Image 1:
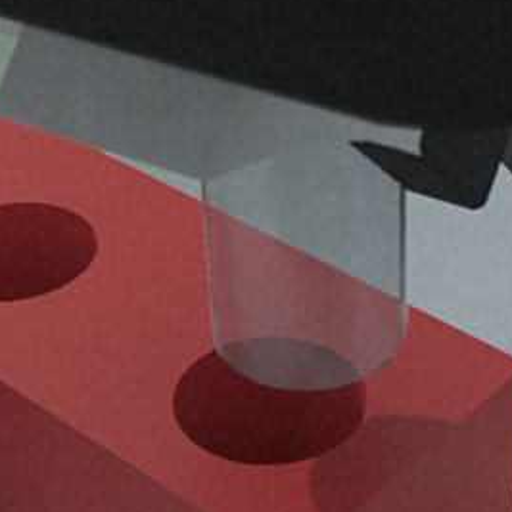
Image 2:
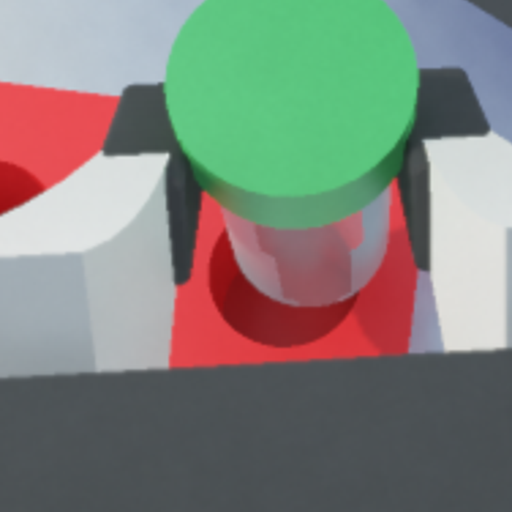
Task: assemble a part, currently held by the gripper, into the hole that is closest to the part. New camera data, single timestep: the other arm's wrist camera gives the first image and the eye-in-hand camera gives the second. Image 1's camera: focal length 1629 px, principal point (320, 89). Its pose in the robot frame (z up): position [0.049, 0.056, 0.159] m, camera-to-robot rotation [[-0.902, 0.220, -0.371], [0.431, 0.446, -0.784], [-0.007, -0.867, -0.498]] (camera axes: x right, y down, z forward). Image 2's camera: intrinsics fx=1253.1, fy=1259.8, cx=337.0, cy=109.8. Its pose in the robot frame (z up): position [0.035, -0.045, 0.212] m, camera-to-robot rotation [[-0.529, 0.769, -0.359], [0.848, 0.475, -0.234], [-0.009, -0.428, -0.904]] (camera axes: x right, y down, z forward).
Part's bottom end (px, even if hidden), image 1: (309, 332)
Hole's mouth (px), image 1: (270, 397)
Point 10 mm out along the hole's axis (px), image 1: (268, 332)
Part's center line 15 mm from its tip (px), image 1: (305, 229)
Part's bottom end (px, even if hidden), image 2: (310, 232)
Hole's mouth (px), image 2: (285, 271)
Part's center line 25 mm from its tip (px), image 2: (302, 169)
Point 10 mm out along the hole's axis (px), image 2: (282, 249)
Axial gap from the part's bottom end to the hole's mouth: 10.0 mm
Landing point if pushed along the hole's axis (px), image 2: (312, 254)
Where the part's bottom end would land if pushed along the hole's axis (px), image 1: (310, 397)

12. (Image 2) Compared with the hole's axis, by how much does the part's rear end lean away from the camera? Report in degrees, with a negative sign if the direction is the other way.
-1

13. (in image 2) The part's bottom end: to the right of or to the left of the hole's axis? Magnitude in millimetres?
4.4 mm right

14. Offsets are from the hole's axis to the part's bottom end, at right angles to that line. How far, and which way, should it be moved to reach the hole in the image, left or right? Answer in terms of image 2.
4.4 mm left

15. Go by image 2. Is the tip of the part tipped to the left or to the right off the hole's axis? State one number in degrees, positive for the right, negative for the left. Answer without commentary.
1

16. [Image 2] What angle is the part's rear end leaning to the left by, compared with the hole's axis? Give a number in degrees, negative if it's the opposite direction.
1

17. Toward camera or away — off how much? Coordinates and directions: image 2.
2.2 mm away from the camera.
